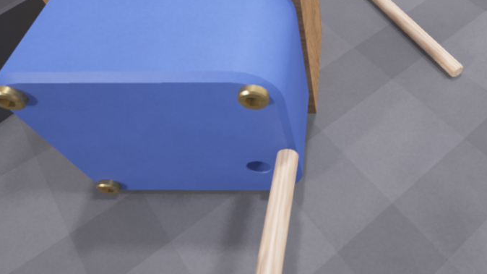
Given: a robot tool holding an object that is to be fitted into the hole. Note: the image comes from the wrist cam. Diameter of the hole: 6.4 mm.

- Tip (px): x=288, y=153
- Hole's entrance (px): x=259, y=167
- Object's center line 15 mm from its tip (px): x=278, y=210
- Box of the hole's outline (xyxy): [247, 161, 271, 172]
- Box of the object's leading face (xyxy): [279, 148, 296, 158]
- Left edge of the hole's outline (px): x=246, y=166

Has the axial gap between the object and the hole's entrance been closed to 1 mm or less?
Yes
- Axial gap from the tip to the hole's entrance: 0.4 mm
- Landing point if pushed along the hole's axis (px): x=288, y=152
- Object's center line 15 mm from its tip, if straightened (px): x=281, y=212

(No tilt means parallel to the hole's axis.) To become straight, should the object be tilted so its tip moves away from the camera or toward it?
It should be tilted so its tip moves toward the camera.

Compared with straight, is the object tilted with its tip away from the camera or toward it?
It's tilted with its tip away from the camera.

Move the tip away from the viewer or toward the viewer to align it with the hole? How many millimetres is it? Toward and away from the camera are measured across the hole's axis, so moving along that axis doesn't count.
9.8 mm away

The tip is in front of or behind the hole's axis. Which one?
In front

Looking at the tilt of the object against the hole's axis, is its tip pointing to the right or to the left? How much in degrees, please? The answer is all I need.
3° right

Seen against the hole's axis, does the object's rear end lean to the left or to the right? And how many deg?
3° left
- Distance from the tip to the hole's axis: 12.0 mm
